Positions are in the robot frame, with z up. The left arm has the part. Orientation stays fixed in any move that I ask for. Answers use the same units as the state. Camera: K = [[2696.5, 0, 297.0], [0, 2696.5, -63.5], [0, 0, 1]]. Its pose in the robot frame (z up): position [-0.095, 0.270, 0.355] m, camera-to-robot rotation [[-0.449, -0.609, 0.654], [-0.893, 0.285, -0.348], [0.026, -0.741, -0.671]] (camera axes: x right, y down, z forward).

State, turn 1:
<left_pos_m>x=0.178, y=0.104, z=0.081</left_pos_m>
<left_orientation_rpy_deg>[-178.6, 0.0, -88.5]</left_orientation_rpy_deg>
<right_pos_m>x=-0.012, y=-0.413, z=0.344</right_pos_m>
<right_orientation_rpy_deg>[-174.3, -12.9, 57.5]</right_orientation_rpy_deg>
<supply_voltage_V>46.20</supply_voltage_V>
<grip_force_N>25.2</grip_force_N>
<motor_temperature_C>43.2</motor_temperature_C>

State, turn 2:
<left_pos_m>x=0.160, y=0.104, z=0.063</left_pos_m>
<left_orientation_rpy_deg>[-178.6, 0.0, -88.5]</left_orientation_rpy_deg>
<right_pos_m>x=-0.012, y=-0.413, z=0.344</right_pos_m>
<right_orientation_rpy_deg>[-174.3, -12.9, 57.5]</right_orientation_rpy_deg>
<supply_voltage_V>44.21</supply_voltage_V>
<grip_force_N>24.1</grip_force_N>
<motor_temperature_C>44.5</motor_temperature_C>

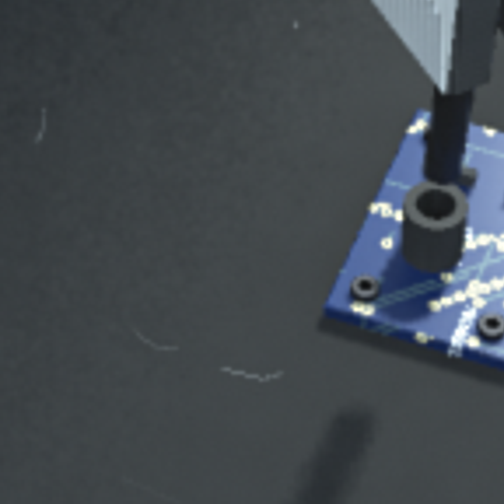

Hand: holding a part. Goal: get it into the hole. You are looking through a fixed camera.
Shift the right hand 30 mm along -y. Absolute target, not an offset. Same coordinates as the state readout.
x=-0.012, y=-0.443, z=0.344
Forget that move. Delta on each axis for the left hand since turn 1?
x=-0.018, y=0.000, z=-0.018
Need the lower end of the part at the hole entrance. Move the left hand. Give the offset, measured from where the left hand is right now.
x=0.005, y=-0.003, z=-0.014
